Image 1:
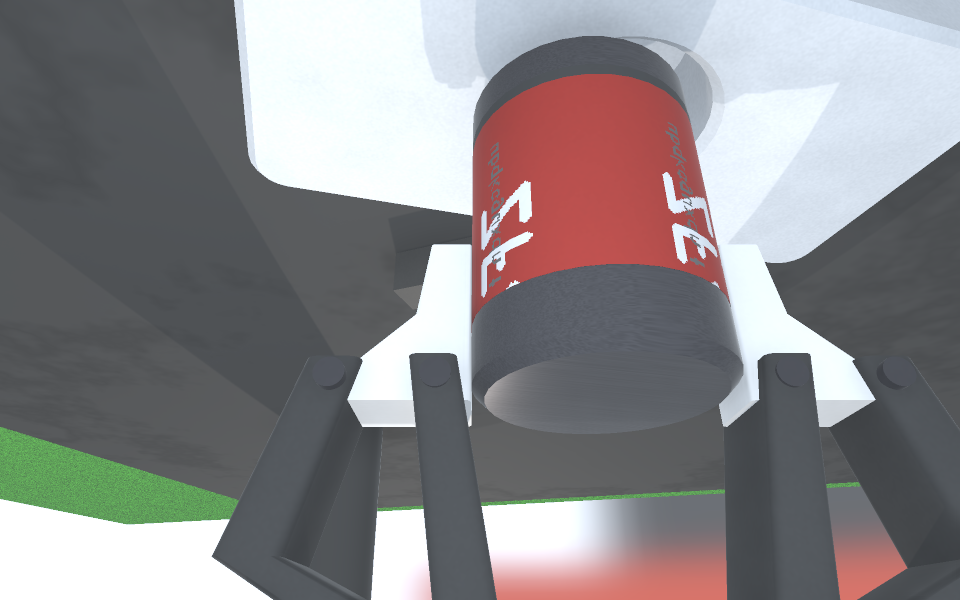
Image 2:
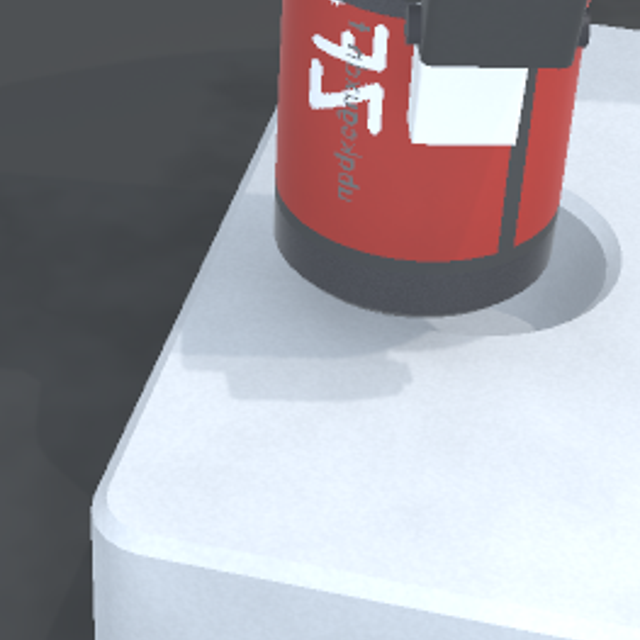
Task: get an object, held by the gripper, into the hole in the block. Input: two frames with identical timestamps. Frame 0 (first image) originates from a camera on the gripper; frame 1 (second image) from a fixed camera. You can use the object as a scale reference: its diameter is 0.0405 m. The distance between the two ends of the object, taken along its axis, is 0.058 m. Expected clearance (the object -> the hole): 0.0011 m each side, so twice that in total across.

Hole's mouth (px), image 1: (609, 128)
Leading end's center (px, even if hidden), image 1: (575, 116)
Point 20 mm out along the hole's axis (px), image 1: (619, 203)
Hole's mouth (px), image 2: (466, 242)
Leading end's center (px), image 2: (411, 243)
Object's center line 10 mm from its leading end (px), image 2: (416, 185)
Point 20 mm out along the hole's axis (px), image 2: (479, 129)
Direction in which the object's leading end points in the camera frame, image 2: [-0.03, 0.80, 0.60]
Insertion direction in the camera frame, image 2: [-0.03, 0.80, 0.60]
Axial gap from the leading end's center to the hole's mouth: 6.1 mm
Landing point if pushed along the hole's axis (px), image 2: (408, 276)
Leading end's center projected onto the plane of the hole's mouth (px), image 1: (573, 94)

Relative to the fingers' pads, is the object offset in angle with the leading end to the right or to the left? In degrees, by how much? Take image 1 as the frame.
0 deg

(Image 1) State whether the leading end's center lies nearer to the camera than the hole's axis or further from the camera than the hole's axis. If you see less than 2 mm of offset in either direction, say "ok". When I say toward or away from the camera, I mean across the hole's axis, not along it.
Nearer

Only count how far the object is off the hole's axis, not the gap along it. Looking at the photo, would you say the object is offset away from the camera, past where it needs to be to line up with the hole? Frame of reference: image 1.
No
